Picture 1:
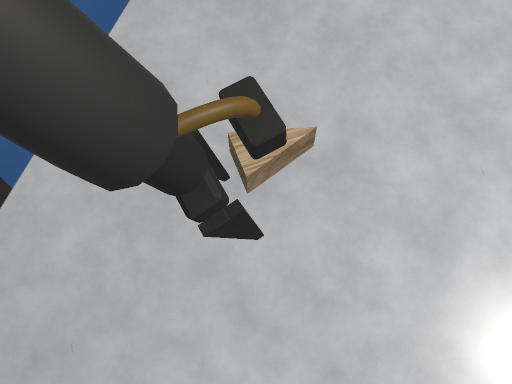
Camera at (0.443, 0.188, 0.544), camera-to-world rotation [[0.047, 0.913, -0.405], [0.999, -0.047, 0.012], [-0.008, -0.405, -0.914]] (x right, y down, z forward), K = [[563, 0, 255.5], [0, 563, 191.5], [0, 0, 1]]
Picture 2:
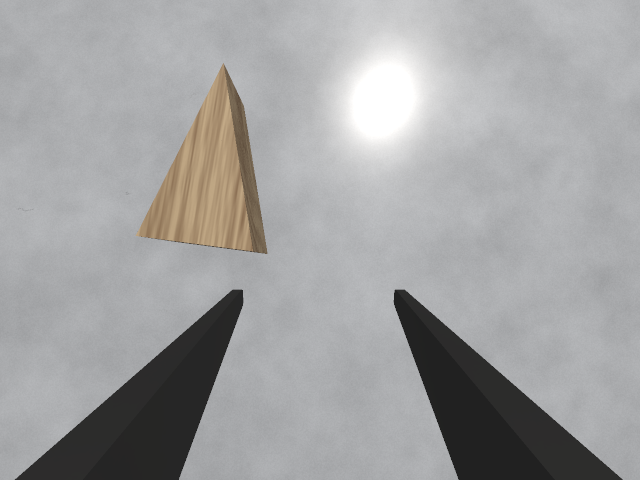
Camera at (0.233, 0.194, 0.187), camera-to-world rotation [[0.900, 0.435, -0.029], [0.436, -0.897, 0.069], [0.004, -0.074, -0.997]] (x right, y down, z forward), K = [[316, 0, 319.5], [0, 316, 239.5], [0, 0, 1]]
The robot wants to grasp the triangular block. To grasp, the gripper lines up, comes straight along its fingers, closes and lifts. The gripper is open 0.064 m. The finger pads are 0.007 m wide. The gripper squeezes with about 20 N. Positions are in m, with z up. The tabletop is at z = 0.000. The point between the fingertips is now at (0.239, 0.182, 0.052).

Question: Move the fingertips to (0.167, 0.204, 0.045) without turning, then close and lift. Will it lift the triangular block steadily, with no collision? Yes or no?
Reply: No

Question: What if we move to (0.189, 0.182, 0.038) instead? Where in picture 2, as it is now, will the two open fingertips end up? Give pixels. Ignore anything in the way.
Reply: (156, 246) and (292, 246)

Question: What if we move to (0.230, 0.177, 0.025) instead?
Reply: (235, 292) and (361, 292)

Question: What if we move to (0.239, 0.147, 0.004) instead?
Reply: (236, 342) and (348, 342)

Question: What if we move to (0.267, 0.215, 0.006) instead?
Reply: (332, 256) and (443, 256)

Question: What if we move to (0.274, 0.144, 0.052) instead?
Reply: (277, 416) and (432, 415)

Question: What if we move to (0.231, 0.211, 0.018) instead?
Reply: (269, 234) and (388, 234)

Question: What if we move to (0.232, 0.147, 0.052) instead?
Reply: (190, 365) and (343, 364)
